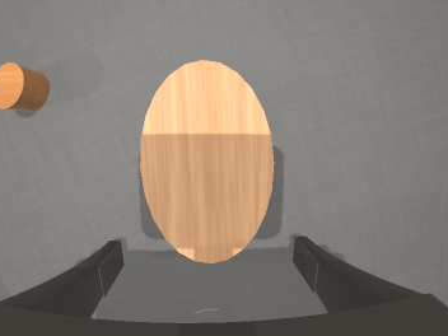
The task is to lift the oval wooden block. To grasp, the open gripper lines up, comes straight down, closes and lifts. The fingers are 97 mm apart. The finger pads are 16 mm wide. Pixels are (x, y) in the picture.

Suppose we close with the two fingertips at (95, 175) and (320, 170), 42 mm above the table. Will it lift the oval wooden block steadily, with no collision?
No
